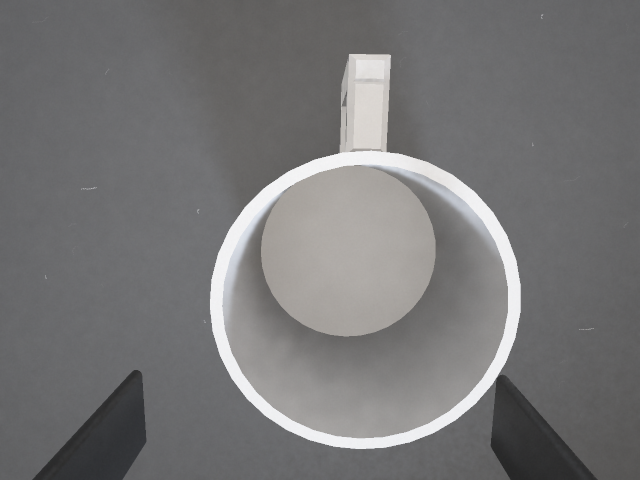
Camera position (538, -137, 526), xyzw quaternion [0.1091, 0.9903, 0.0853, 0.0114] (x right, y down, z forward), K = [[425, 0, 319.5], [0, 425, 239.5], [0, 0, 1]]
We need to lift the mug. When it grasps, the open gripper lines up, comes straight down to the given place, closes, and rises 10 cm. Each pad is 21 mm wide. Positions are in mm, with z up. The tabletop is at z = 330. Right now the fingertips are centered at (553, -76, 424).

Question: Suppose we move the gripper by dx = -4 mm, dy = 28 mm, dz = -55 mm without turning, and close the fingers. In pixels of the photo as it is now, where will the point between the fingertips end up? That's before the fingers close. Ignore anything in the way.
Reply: (345, 392)

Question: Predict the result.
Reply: It slips out as the fingers close.

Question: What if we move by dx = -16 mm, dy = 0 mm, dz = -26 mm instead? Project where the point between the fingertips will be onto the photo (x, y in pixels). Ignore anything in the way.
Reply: (366, 353)
